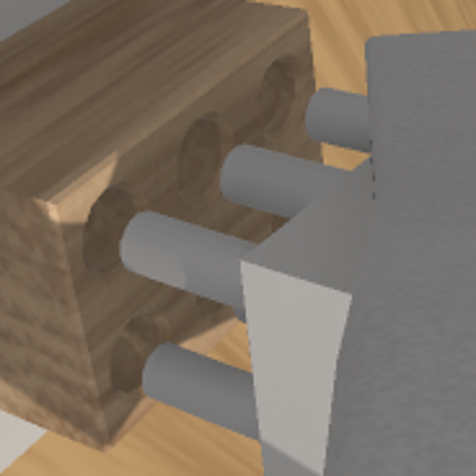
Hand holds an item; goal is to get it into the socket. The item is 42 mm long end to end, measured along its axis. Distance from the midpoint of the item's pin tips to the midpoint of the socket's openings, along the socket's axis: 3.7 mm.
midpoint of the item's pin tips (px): (244, 236)
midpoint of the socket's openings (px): (215, 221)
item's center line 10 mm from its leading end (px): (347, 267)
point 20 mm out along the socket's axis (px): (428, 274)
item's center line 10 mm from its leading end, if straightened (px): (350, 263)
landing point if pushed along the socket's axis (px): (208, 227)
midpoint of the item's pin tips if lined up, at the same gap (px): (251, 230)
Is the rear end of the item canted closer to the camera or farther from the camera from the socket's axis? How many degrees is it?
closer, 2.3°
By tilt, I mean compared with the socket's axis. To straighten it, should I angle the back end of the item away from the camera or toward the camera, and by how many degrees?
Away from the camera, 2.3 degrees
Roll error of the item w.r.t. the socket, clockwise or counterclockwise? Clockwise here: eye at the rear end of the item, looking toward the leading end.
clockwise
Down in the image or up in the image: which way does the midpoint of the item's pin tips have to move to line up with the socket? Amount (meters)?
up, 0.0006 m
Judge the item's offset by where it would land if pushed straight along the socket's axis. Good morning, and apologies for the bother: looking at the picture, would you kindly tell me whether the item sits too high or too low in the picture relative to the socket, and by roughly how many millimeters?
Too low, by 0.6 mm
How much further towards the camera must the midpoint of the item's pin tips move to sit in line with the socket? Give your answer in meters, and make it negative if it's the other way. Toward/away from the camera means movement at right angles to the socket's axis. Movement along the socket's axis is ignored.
-0.0008
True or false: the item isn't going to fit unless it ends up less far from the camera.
False
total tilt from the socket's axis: 3.1°
